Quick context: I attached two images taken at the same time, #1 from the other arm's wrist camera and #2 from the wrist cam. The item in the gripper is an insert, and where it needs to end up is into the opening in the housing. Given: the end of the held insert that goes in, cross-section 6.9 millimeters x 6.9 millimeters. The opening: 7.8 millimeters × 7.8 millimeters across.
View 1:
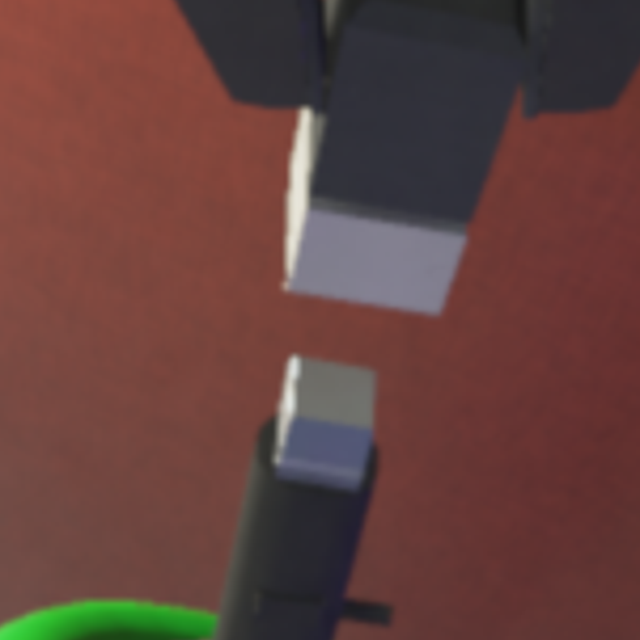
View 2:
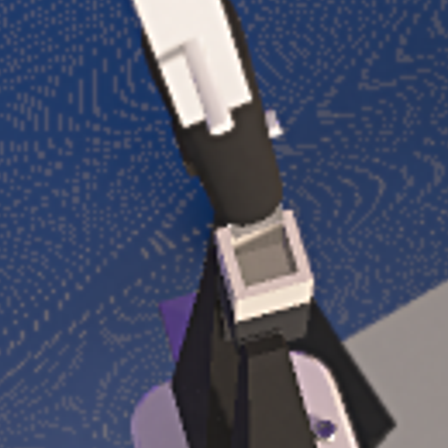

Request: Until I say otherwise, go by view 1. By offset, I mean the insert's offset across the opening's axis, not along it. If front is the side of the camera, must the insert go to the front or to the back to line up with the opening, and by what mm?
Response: To the back, 1.7 mm.

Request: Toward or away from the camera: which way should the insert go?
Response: Away from the camera

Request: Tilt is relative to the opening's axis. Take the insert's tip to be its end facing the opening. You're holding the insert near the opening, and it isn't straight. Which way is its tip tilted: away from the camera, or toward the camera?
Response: away

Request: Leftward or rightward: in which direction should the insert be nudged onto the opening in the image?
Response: Leftward

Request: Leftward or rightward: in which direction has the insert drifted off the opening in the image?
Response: Rightward
